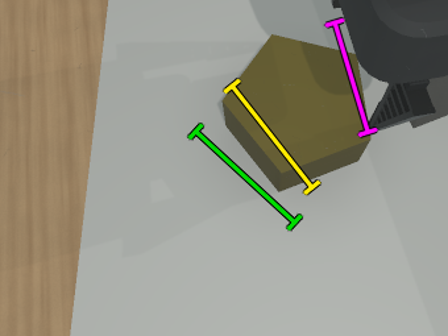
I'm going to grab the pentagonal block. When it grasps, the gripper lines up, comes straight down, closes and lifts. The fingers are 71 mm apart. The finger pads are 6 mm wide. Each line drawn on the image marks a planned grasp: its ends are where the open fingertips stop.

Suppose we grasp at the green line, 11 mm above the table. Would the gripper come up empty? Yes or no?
Yes
